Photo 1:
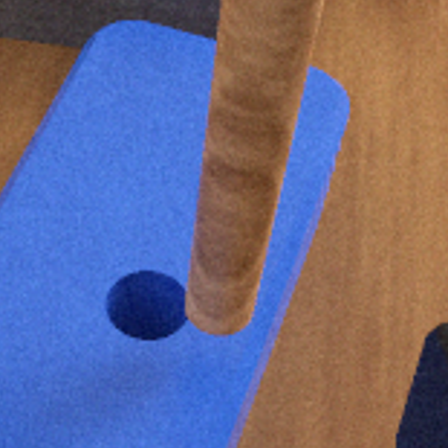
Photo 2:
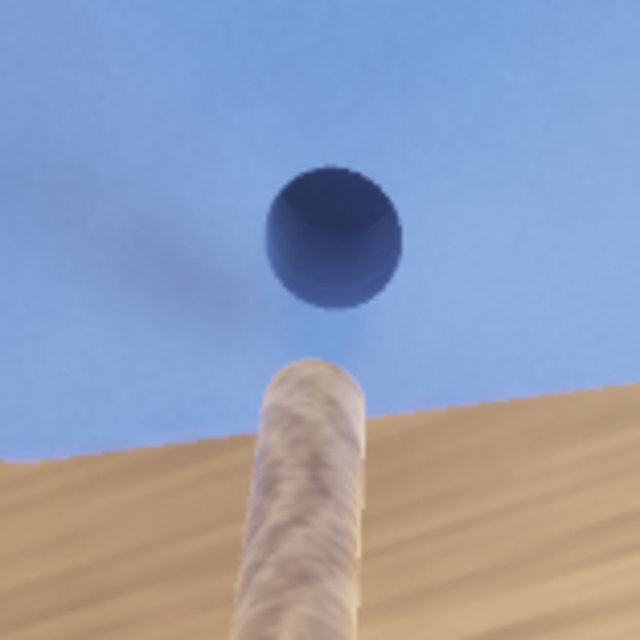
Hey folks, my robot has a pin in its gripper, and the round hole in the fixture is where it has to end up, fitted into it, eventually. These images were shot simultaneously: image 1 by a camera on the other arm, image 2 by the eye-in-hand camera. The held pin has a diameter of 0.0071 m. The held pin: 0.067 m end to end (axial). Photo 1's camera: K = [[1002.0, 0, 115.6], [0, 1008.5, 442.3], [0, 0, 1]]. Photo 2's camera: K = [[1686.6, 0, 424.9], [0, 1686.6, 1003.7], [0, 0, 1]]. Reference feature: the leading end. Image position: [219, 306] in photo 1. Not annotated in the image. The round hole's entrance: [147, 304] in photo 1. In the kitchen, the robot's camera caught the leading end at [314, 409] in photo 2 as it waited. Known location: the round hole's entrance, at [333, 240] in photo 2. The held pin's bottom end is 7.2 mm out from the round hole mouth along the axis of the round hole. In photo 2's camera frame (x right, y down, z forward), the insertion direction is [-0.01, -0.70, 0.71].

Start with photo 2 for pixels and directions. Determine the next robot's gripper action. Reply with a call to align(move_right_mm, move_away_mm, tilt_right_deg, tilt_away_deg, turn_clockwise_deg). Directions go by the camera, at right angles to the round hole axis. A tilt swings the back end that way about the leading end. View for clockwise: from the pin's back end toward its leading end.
align(0.3, -8.8, 0, 0, 0)
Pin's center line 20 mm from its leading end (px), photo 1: [243, 167]
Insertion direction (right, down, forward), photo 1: [-0.01, 0.47, 0.88]
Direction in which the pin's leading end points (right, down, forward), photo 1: [-0.01, 0.47, 0.88]
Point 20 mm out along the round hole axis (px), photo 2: [322, 366]
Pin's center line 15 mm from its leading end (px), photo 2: [304, 517]
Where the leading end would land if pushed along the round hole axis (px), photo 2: [318, 364]
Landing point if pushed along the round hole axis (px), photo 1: [212, 345]
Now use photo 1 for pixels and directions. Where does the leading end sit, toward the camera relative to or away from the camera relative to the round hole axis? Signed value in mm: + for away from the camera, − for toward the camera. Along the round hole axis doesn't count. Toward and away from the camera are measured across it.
-4.4
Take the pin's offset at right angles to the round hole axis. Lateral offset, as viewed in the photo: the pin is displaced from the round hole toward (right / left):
Right
